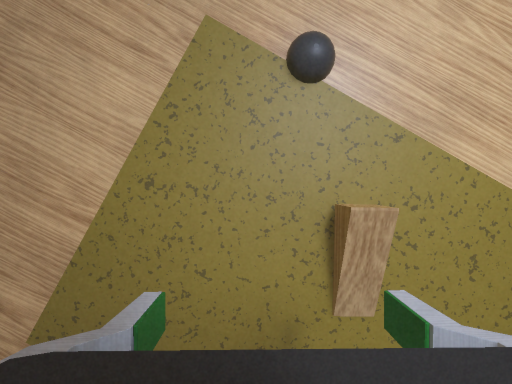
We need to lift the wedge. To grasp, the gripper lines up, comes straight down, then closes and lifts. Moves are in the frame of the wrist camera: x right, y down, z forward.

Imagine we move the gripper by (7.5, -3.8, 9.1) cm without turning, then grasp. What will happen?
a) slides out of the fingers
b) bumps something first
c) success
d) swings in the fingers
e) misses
c

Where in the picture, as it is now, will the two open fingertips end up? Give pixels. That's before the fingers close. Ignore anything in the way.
(301, 207) and (419, 207)

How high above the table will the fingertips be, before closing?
0.7 cm

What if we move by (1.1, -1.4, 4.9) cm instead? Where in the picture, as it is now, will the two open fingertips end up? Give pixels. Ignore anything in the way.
(211, 250) and (361, 249)

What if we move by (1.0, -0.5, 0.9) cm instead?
(193, 289) and (393, 288)
